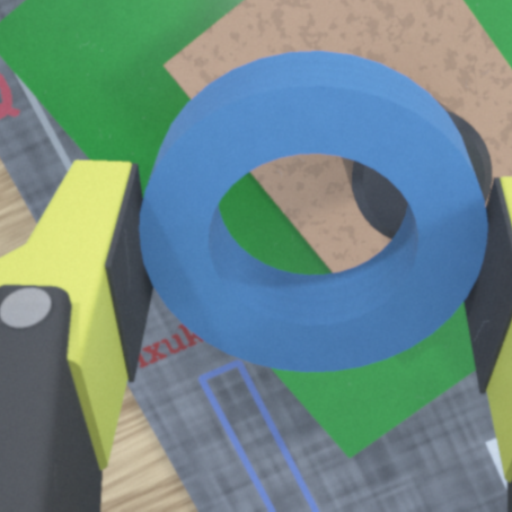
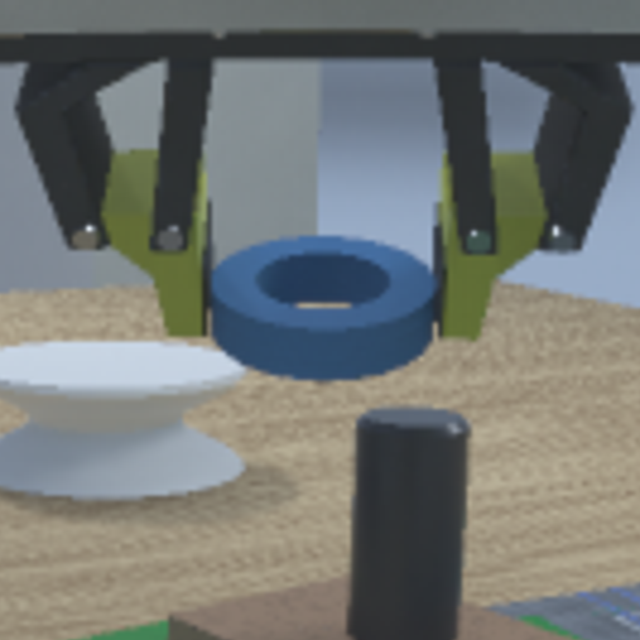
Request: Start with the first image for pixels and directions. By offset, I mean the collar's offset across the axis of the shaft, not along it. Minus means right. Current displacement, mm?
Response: 17.9 mm

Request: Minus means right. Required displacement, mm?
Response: -17.9 mm

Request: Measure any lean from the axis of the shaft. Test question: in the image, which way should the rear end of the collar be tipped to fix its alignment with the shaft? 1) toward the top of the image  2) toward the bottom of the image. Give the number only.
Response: 1

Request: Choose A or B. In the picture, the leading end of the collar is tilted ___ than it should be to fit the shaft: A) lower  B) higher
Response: B

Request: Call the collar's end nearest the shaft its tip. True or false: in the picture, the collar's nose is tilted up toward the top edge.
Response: True

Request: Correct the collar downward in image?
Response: Yes

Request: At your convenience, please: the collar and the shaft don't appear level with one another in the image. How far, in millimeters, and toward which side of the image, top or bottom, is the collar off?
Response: Toward the top, 1.4 mm
